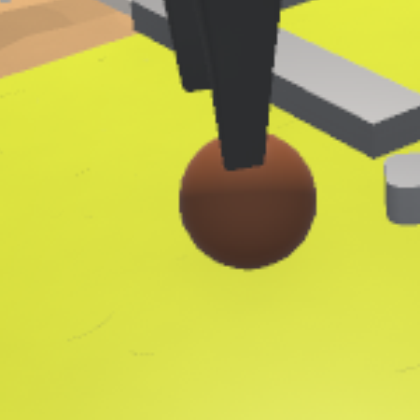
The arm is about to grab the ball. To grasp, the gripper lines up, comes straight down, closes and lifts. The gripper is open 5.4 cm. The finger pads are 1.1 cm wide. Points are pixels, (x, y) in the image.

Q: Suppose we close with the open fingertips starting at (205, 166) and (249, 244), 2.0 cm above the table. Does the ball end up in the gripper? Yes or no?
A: Yes
